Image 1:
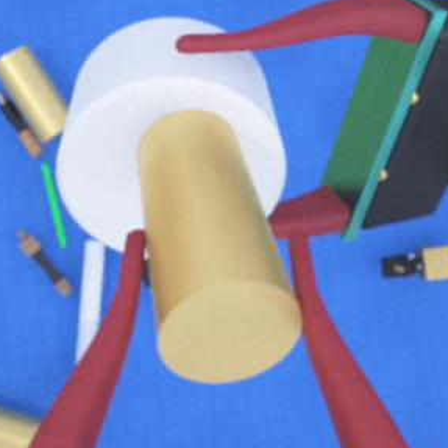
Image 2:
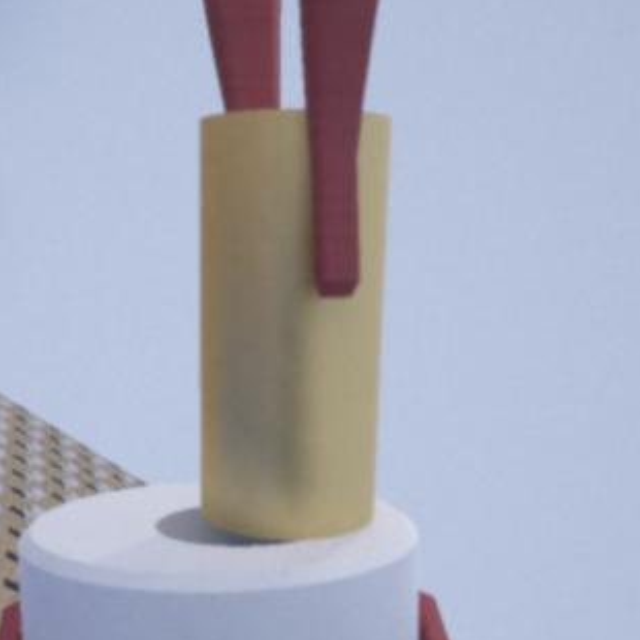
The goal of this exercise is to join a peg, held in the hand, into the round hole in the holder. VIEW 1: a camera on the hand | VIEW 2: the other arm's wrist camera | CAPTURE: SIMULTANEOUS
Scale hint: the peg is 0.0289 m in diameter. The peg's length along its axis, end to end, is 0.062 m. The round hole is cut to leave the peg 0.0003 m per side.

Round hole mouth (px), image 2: [243, 522]
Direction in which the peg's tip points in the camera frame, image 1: [-0.16, -0.48, 0.86]
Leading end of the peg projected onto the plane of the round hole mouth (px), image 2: [286, 519]
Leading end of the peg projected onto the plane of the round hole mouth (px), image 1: [187, 149]

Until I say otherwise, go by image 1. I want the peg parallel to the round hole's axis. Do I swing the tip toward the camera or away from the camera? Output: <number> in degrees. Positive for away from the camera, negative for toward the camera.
0.0
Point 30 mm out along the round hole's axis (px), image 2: [240, 340]

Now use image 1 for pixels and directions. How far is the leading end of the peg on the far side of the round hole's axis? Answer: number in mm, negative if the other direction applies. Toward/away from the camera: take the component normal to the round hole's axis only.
-7.4

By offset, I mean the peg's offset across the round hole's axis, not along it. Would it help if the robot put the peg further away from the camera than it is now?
Yes
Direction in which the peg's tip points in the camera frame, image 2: [0.00, 0.97, 0.23]

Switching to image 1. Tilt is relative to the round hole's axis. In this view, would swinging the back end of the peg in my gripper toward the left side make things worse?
No

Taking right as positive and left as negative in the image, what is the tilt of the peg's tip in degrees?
-6.5°
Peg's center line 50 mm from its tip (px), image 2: [292, 200]
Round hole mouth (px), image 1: [188, 170]
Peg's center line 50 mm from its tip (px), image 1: [220, 289]

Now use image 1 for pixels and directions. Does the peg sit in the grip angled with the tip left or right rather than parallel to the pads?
Left
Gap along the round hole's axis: 1.8 mm
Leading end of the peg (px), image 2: [286, 508]
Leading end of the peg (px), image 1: [187, 153]
